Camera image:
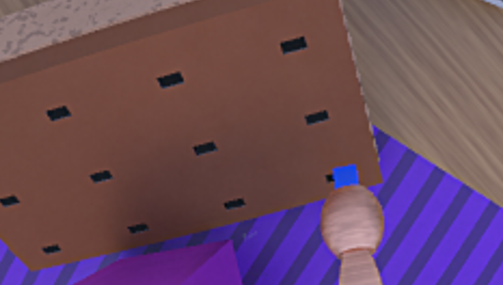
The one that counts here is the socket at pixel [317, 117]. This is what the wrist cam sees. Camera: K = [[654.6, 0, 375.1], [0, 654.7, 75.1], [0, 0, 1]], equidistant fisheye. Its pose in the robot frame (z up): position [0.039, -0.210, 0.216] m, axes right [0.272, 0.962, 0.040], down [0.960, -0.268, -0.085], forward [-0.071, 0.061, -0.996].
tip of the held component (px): [345, 170]
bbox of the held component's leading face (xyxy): [332, 164, 357, 175]
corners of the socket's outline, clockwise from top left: [304, 116], [326, 110], [328, 119], [307, 125]
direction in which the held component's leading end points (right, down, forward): [-0.13, -0.66, 0.74]
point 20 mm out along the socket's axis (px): [329, 172]
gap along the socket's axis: 29 mm
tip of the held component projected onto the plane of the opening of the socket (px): [323, 87]
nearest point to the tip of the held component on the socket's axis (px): [336, 199]
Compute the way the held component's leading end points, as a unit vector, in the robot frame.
[-0.72, 0.09, -0.69]
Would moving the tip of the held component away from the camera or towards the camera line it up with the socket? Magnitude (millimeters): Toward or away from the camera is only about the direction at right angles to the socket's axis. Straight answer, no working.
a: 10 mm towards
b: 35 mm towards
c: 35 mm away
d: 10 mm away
d
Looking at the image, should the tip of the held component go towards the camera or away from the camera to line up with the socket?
away
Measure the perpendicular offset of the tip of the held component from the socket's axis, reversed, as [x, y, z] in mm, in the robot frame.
[6.8, -4.1, -7.2]
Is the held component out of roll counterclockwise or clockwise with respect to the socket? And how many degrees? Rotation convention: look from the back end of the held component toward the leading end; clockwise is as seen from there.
Hard to tell from this view: probably between 25° clockwise and 12° counterclockwise. I'd look again from closer, or from another side.
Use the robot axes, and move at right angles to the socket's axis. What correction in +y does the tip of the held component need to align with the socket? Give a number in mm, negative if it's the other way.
-4
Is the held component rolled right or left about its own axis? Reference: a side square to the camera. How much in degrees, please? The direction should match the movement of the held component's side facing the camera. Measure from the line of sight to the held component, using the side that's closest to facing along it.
Hard to tell from this view: probably between 14° left and 23° right. A closer look or another angle would help.
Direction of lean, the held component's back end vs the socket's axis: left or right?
left
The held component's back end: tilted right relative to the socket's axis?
no
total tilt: 5°
